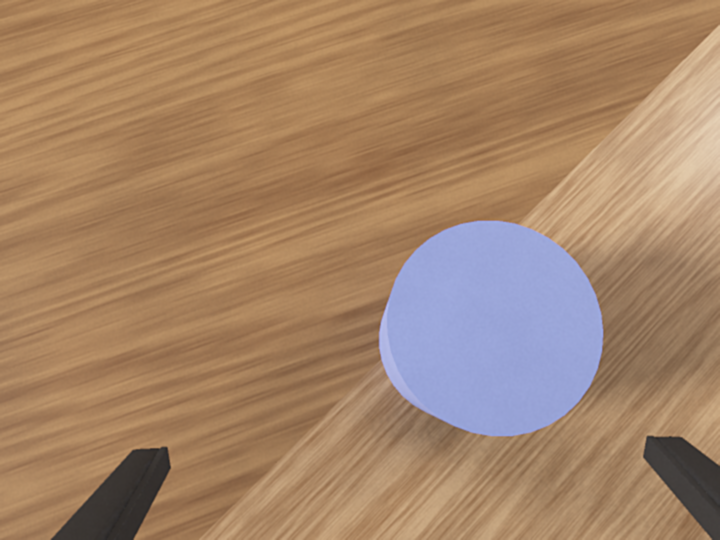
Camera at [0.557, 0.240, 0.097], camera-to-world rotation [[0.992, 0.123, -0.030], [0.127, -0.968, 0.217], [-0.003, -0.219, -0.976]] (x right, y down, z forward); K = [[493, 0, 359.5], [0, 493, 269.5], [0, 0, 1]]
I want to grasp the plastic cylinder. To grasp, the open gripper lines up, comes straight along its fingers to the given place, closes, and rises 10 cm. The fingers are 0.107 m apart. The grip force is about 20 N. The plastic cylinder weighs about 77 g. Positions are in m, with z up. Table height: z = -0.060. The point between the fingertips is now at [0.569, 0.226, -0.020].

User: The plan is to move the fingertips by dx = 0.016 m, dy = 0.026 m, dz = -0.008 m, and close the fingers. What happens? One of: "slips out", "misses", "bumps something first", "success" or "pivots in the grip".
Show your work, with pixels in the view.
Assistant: Open fingertips: [267, 353] and [692, 343]
Their height above the table: 0.032 m
Way in: clear.
The fingers overlap it by 0.020 m from their tips.
Width at the pads: 0.047 m
Once gripped, the pads press on it about 5° from head-on.
Weight: about 77 g
Center of mass: [471, 333]
The pads can hold that.
Answer: success

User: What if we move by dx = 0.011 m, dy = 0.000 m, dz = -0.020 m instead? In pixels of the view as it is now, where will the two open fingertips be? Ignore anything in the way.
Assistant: [239, 450] and [642, 441]
